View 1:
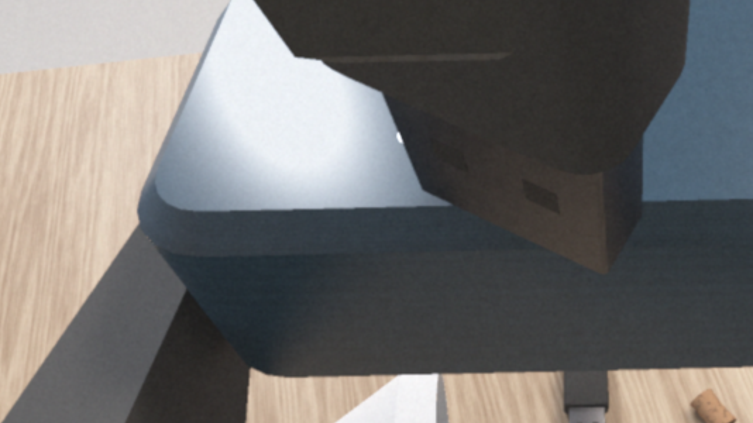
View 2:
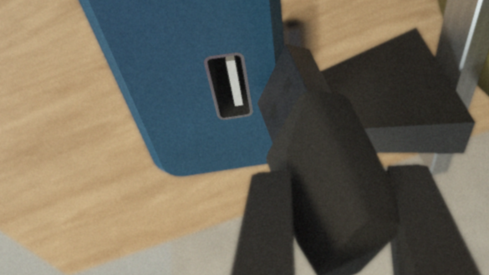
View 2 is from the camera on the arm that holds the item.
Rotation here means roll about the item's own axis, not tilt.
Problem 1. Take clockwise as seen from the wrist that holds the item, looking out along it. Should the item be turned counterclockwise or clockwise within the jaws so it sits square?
Counterclockwise
